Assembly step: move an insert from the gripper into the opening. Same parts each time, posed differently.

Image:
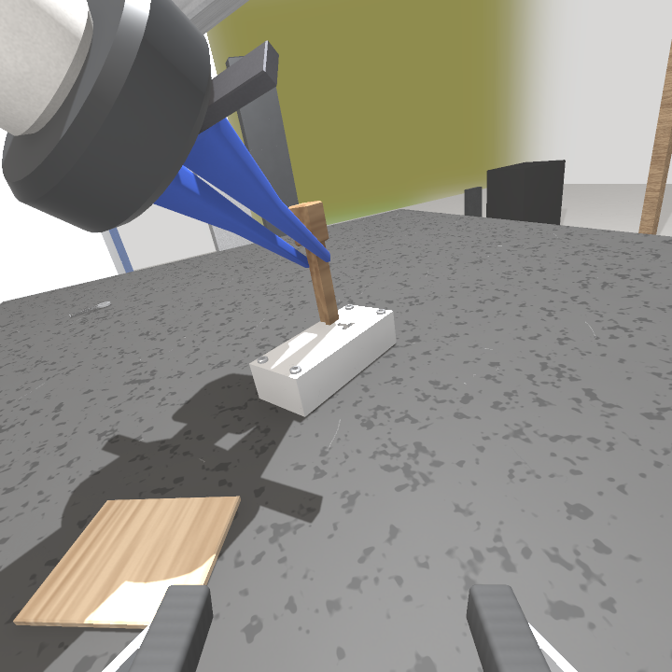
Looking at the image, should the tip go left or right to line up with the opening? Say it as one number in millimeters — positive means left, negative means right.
-9.2
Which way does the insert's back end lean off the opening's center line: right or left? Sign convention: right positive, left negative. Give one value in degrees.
-1
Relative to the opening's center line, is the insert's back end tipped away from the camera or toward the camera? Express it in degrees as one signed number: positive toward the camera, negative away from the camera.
-2
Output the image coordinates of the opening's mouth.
(343, 325)
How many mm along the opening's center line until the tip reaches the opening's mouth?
0.4 mm

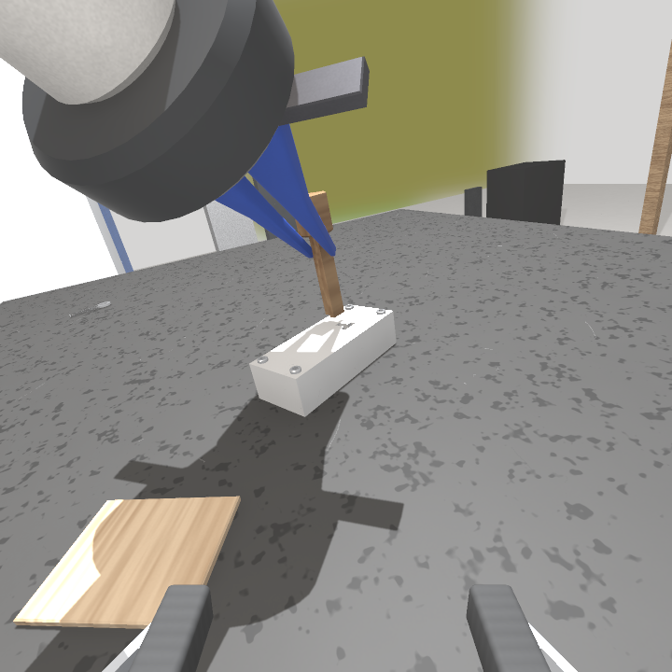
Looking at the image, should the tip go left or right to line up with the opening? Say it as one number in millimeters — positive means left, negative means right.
-5.4
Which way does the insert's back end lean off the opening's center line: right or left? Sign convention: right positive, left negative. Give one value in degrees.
-2
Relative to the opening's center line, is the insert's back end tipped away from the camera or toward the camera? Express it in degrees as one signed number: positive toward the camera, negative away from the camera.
-1
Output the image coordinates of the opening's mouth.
(343, 325)
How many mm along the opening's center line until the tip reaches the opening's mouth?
5.2 mm

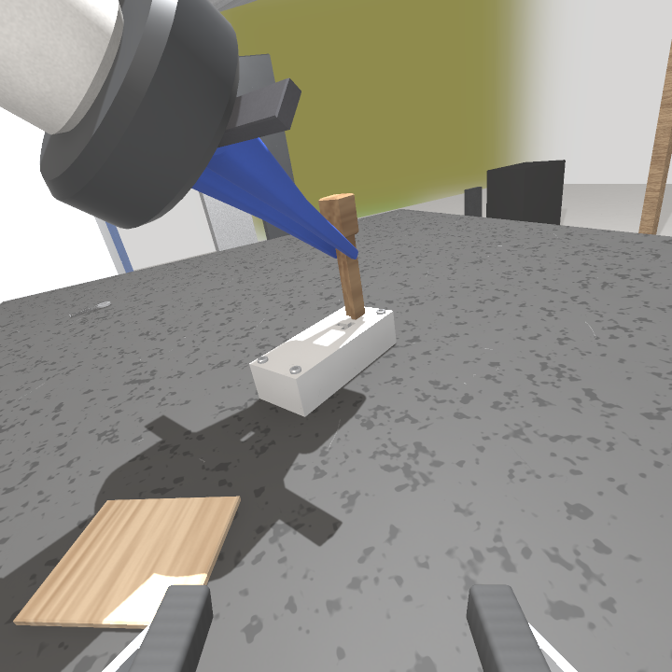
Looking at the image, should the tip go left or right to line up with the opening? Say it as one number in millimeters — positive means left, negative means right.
+7.3
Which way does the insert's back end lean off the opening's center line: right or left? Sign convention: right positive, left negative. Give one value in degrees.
0
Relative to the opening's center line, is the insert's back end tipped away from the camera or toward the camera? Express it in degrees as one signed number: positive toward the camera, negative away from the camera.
0
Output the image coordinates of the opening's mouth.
(343, 325)
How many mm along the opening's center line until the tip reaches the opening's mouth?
2.0 mm

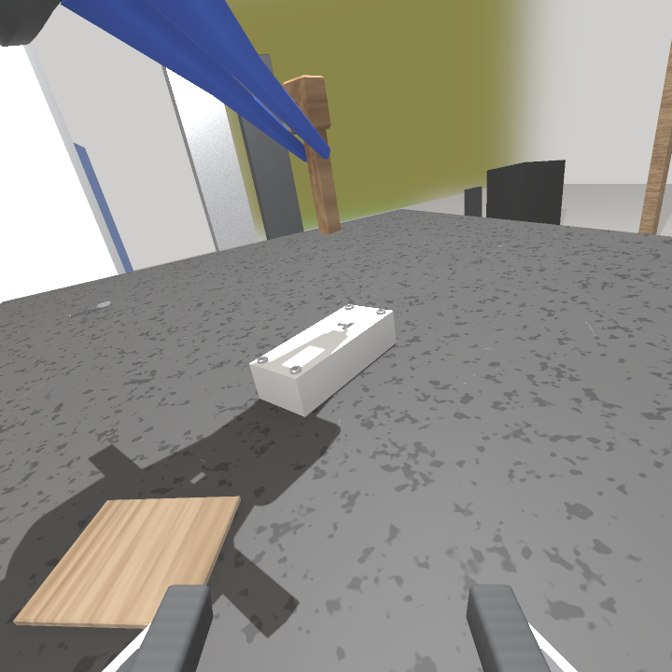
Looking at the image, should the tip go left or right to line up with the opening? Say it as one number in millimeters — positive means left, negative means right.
0.0
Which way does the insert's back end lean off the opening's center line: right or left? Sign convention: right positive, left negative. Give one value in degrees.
0
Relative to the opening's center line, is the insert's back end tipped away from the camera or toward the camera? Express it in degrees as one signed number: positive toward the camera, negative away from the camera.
0
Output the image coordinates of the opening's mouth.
(343, 325)
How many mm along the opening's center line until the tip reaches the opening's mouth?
57.0 mm

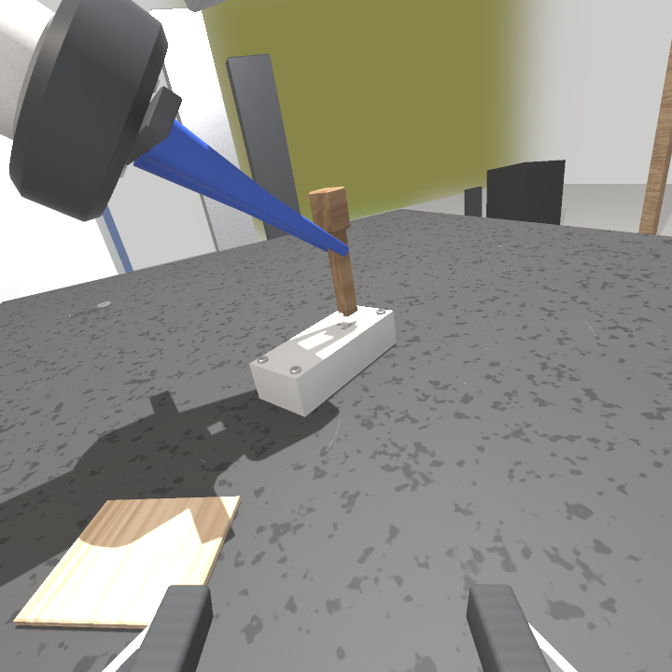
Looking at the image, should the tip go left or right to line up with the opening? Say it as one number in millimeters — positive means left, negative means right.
+2.7
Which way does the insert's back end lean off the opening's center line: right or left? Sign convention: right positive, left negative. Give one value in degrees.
0
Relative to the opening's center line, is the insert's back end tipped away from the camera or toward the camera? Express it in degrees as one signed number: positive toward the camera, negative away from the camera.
0
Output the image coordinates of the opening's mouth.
(343, 325)
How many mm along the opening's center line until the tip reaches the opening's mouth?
6.5 mm

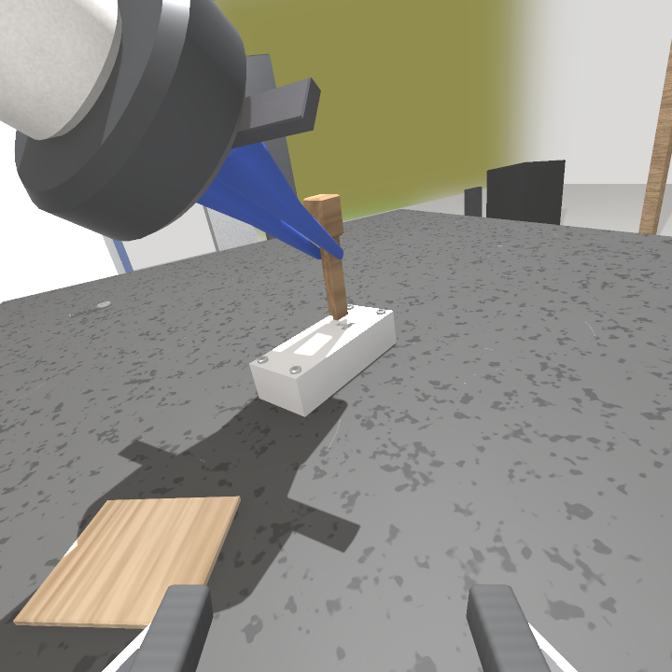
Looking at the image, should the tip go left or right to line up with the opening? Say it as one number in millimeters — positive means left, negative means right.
-3.3
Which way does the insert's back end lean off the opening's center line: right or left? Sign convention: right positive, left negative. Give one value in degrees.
+2
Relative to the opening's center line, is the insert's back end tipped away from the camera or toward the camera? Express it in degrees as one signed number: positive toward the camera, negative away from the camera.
+2
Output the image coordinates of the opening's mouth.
(343, 325)
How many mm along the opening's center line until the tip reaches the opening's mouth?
3.4 mm

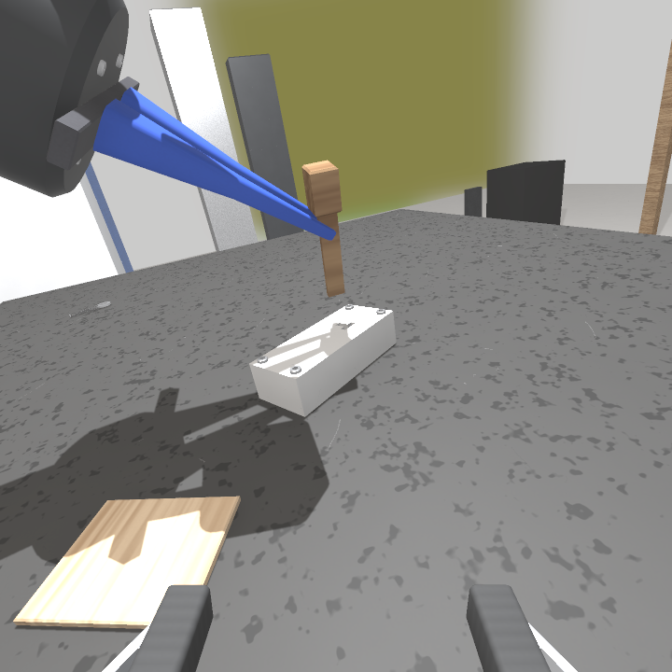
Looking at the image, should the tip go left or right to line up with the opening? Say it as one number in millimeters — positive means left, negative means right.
-2.4
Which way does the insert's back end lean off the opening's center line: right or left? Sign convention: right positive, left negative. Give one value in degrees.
+3
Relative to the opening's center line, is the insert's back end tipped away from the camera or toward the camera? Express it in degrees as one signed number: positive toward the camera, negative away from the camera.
+15
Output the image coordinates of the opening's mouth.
(343, 325)
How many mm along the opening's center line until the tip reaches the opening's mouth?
21.3 mm
